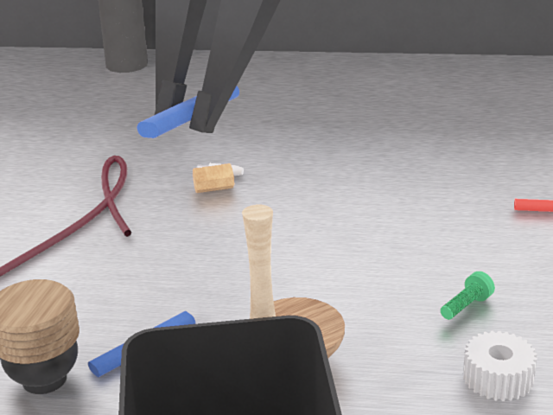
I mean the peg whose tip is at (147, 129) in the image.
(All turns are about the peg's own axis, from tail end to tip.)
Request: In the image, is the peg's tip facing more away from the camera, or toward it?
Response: toward
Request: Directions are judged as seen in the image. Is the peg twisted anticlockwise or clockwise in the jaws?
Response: anticlockwise
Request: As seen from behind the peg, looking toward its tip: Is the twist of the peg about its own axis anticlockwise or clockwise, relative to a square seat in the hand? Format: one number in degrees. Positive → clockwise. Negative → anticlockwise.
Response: +13
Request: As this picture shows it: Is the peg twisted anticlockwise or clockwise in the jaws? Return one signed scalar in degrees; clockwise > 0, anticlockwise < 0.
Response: -13
